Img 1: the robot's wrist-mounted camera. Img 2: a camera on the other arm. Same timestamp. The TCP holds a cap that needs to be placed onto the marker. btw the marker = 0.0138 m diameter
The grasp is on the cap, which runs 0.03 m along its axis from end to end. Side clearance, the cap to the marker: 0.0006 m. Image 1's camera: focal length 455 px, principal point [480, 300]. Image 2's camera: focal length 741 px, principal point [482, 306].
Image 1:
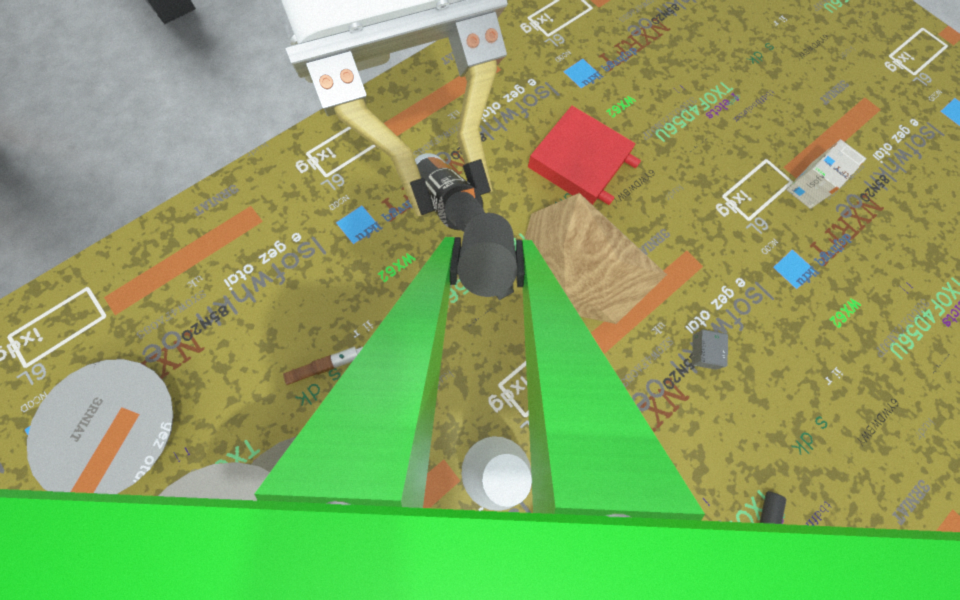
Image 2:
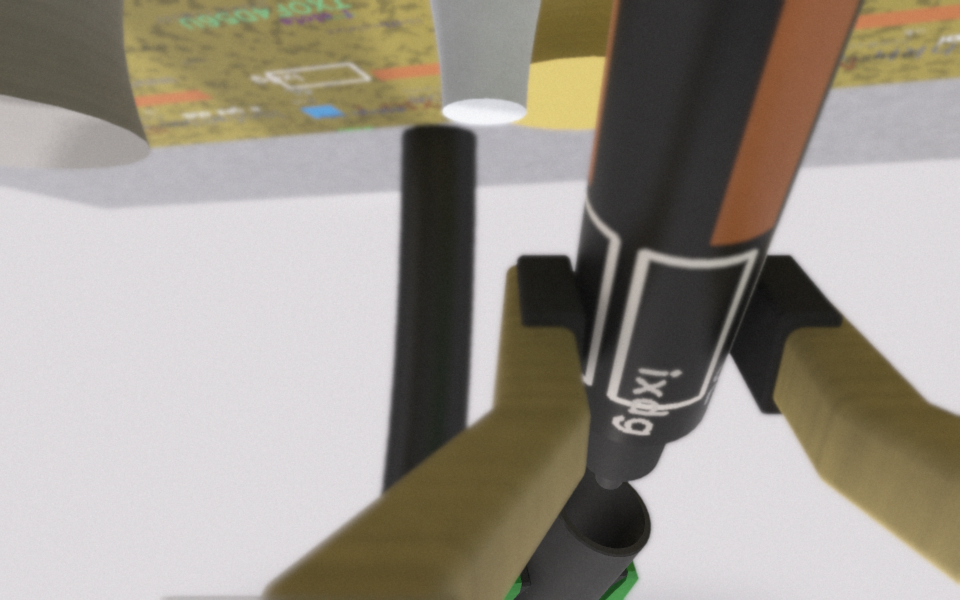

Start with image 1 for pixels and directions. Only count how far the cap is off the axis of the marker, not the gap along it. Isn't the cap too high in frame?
No
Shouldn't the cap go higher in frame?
Yes
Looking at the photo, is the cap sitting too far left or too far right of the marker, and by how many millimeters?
Too far right, 1.1 mm
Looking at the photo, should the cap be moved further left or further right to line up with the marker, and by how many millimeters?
Further left, 1.1 mm
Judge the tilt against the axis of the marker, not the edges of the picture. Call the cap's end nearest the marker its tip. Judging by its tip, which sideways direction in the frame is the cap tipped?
Right
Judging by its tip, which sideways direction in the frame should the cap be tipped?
Left
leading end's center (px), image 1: [488, 236]
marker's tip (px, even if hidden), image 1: [476, 224]
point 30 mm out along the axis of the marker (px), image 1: [503, 253]
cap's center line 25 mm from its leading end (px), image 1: [487, 264]
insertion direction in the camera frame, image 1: [-0.29, -0.45, 0.85]
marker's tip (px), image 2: [608, 477]
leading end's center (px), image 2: [603, 507]
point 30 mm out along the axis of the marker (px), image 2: [585, 567]
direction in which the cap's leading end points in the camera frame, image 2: [0.33, -0.72, -0.61]
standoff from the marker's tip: 11.1 mm
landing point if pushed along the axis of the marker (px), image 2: [613, 470]
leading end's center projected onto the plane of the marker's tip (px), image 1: [479, 227]
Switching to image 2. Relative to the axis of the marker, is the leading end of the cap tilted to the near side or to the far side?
far side
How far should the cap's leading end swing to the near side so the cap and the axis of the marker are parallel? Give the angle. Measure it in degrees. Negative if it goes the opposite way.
+11
